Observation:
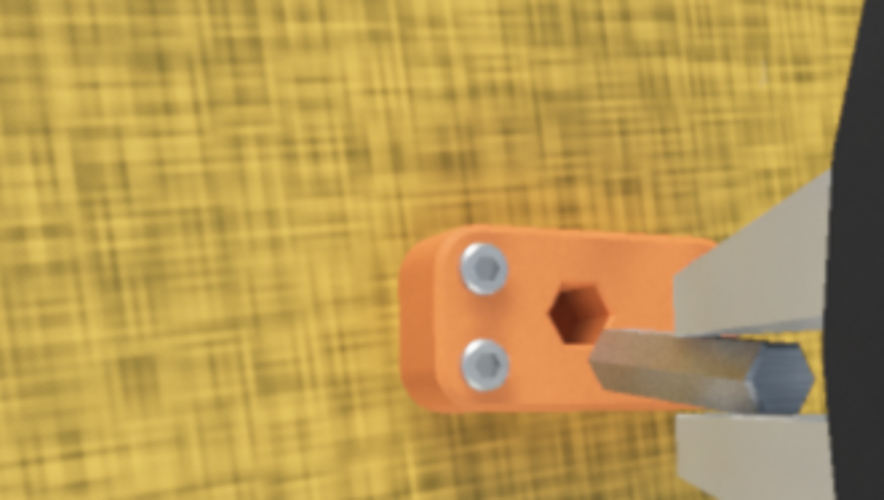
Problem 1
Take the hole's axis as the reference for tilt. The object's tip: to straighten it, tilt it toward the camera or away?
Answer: Toward, by 2°.

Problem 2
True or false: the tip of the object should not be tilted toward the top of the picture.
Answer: True

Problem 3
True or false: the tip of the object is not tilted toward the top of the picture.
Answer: False

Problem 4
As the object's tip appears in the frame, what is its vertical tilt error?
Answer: Tip tilted up

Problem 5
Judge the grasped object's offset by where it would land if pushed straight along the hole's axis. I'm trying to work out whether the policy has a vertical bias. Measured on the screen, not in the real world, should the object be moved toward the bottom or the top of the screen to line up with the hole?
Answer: Top

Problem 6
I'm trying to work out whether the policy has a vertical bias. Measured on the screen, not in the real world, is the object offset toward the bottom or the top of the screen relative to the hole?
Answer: Bottom

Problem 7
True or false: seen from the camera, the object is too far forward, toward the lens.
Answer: True

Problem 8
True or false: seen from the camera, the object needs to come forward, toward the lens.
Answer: False

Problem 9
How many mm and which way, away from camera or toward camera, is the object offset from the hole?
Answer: 1.5 mm toward the camera.
